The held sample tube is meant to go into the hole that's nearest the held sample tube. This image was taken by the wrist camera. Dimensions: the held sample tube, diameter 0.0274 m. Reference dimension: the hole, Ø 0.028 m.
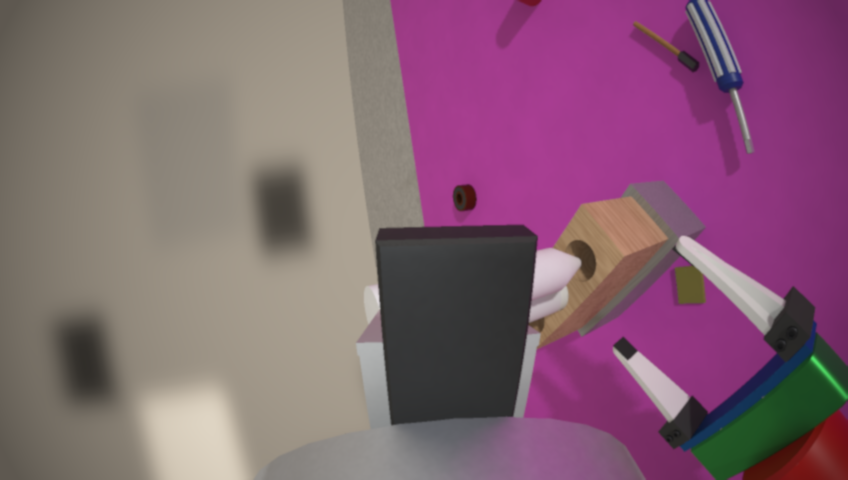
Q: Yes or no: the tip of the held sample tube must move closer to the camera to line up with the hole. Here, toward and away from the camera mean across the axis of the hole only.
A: yes
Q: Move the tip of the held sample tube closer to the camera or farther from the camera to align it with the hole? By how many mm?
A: 2 mm closer
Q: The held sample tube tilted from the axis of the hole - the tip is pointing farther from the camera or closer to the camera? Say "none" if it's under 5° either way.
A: none
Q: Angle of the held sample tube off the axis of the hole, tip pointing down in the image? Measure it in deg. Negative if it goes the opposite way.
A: 1
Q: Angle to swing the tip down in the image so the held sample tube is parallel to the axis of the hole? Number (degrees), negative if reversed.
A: -1
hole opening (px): [579, 260]
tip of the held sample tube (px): [577, 262]
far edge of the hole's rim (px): [565, 265]
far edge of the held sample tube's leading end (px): [573, 264]
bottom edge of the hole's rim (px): [585, 281]
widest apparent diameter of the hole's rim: 43 px
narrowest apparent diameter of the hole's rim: 31 px
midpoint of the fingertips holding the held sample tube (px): [422, 298]
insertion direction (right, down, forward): [0.90, -0.16, 0.40]
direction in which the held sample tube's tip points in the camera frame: [0.90, -0.14, 0.42]
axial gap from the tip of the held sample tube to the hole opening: 0 mm
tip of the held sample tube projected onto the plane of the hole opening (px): [577, 262]
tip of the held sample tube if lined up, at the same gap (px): [579, 261]
